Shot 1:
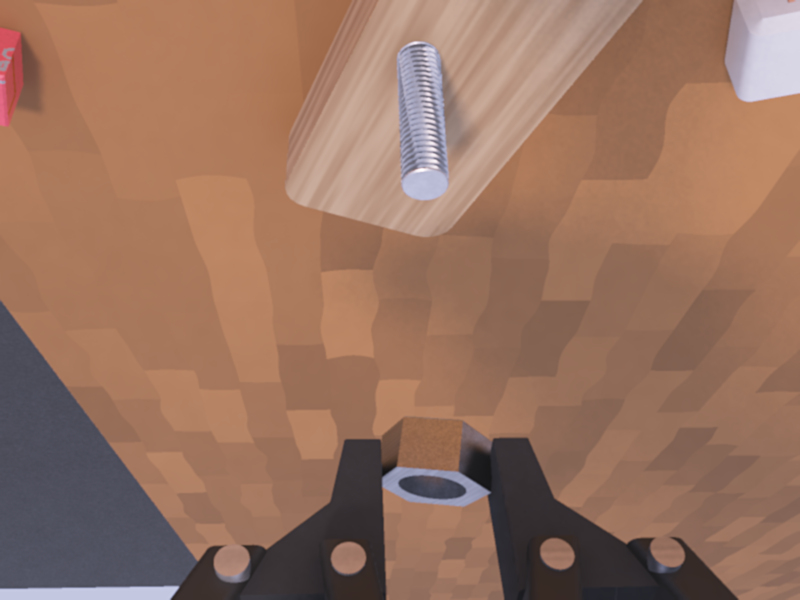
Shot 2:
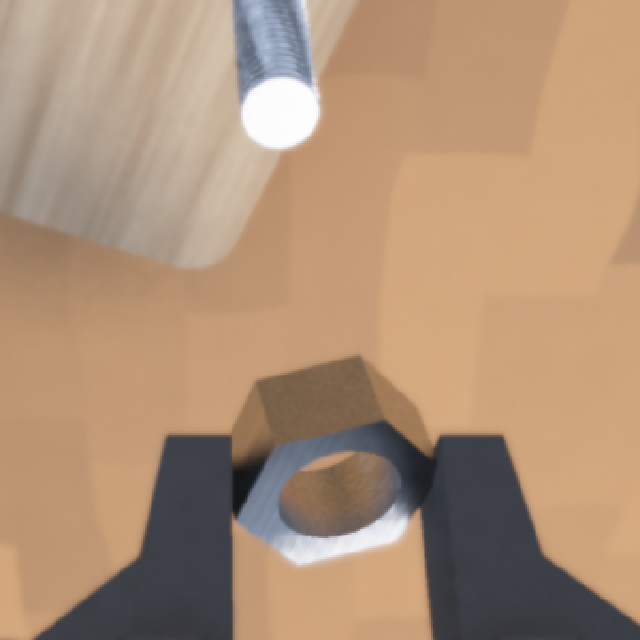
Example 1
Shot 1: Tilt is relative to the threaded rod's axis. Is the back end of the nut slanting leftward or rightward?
It slants leftward.
